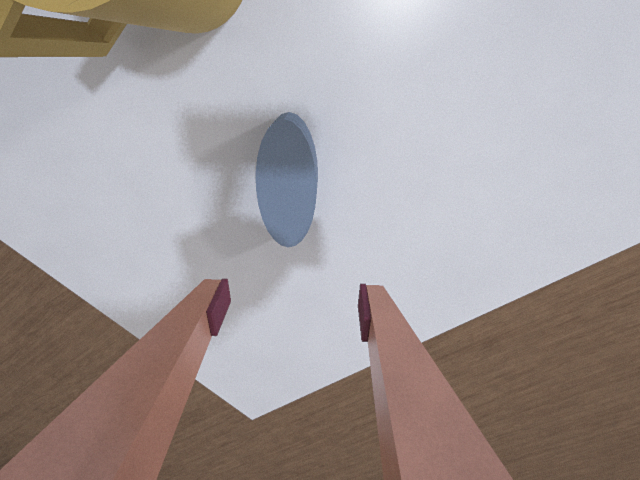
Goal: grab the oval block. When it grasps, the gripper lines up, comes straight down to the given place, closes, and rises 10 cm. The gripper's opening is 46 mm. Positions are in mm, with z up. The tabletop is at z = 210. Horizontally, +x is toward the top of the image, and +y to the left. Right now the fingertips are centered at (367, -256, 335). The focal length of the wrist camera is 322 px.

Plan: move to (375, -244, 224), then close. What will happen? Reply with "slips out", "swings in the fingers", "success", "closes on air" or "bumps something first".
success

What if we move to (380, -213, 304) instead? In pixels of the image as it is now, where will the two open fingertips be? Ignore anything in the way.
(142, 218) and (251, 222)

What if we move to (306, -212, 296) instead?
(186, 331) and (268, 334)

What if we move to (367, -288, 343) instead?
(317, 307) and (456, 312)

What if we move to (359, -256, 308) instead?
(247, 267) and (351, 271)

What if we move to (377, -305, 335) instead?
(367, 270) and (503, 275)

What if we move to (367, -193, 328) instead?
(70, 275) and (190, 280)

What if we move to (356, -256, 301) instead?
(252, 263) and (351, 266)

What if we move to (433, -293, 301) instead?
(336, 80) and (470, 84)
